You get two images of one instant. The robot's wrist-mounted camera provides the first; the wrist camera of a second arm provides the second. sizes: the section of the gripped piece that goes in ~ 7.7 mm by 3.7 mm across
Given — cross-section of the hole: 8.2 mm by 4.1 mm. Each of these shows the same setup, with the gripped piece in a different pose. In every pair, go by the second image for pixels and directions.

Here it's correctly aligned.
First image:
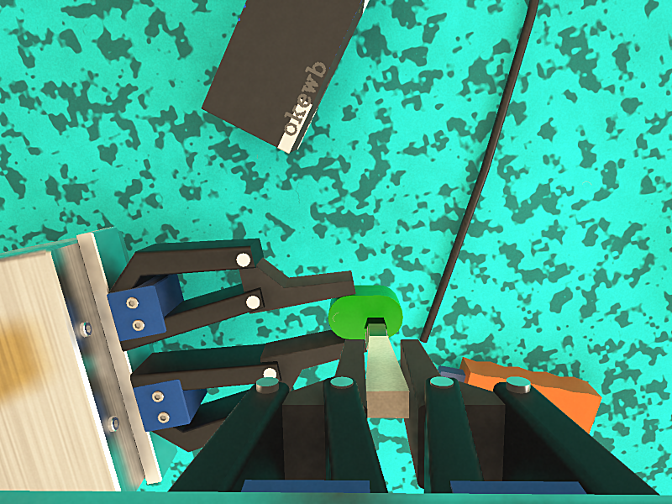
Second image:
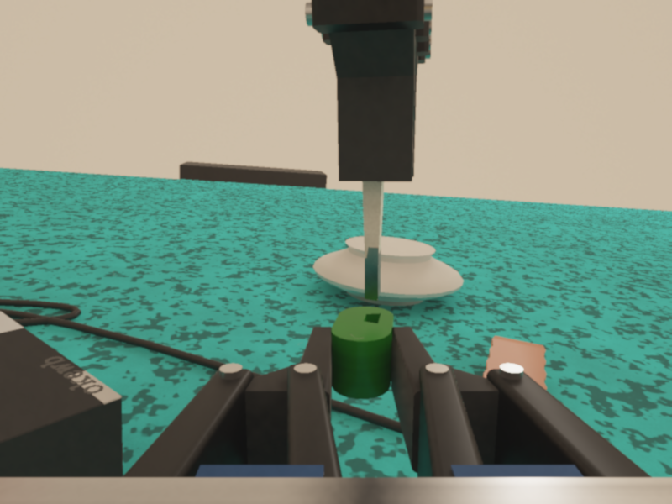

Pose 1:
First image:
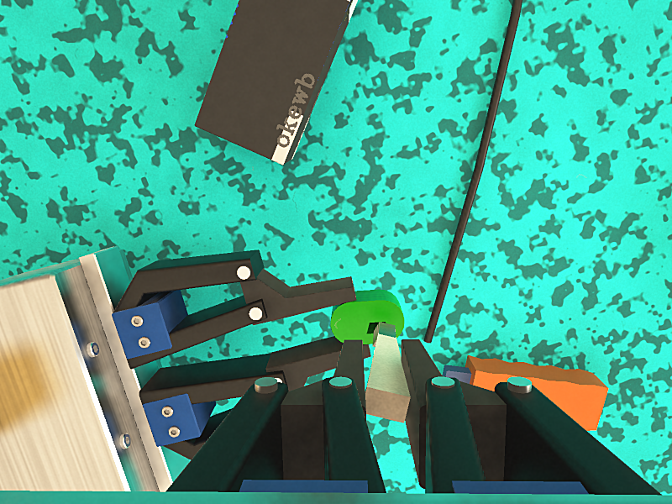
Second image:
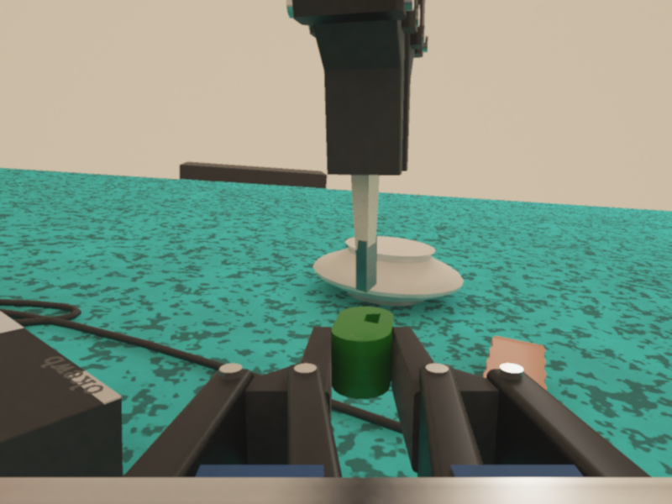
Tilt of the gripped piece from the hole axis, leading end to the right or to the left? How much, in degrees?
0°
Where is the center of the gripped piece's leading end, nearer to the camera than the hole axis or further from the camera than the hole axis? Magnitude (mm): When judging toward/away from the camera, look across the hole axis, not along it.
further, 2.8 mm
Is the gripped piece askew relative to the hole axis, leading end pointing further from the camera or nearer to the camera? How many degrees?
further, 4°
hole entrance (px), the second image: (372, 318)
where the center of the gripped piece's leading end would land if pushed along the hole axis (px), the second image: (365, 314)

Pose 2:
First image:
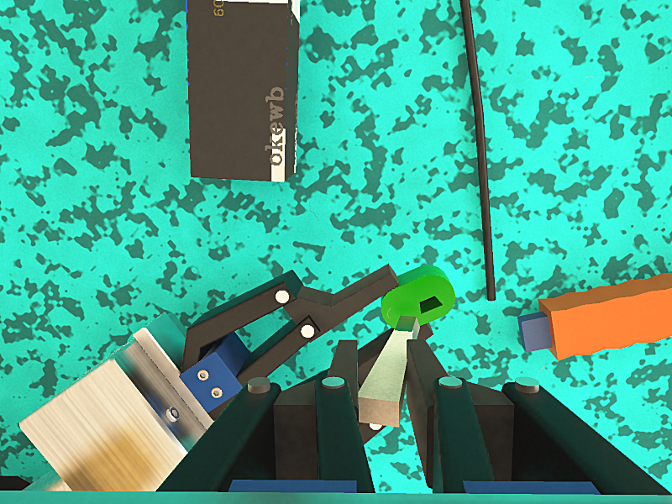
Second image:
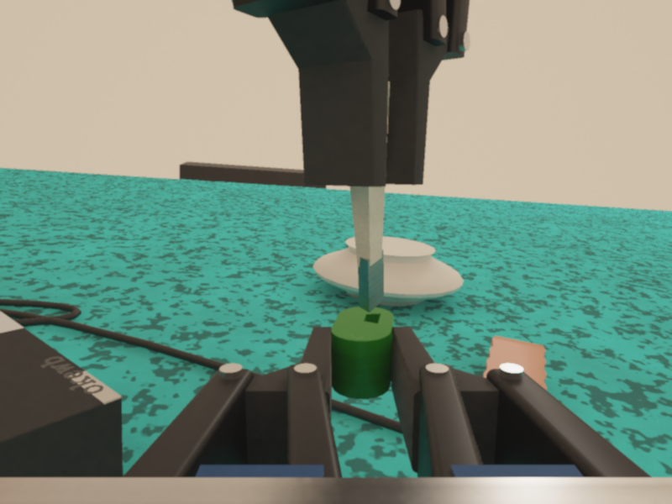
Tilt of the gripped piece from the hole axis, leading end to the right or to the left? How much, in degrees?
right, 2°
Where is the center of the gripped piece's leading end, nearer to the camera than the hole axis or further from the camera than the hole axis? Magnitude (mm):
nearer, 8.4 mm
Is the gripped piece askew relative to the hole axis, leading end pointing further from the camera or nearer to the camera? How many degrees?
further, 11°
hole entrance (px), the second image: (372, 318)
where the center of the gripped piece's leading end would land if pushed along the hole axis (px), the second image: (370, 329)

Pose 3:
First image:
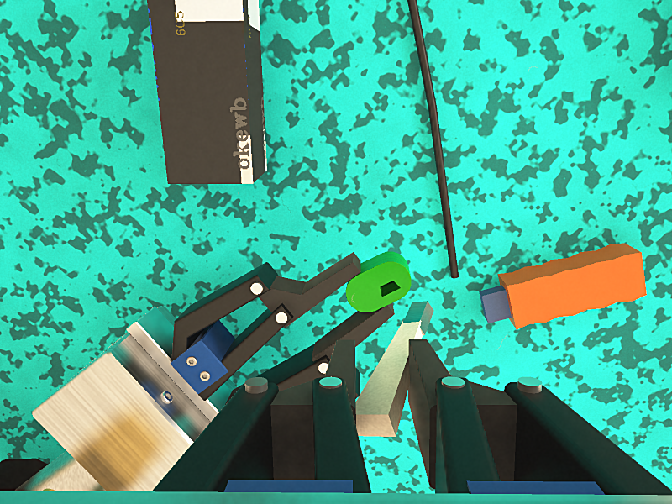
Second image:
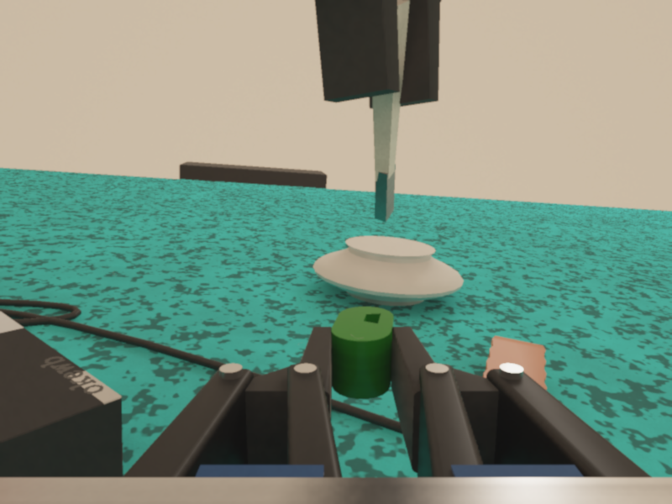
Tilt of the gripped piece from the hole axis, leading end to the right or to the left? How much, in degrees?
left, 1°
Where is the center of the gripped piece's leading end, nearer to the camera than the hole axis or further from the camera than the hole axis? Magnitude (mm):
further, 10.0 mm
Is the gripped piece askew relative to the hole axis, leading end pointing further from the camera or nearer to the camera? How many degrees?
further, 20°
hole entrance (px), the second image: (372, 318)
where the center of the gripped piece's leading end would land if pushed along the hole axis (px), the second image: (382, 306)
